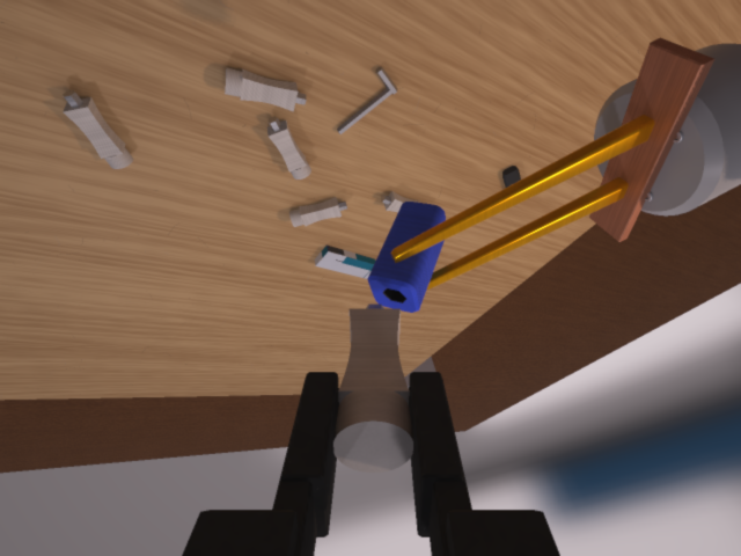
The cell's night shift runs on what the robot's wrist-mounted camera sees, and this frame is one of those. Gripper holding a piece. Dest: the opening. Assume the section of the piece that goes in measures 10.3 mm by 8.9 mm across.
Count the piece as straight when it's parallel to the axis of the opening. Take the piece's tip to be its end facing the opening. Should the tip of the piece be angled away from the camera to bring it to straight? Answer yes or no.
no

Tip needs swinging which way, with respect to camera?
Toward the camera.

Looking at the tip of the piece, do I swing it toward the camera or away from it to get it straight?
Toward

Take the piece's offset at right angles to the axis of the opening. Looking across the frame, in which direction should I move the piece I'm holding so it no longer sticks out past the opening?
To the right.

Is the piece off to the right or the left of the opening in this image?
The left

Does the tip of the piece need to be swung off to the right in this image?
Yes.

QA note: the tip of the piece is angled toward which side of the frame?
Left

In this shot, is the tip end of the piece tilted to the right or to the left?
It's tilted to the left.
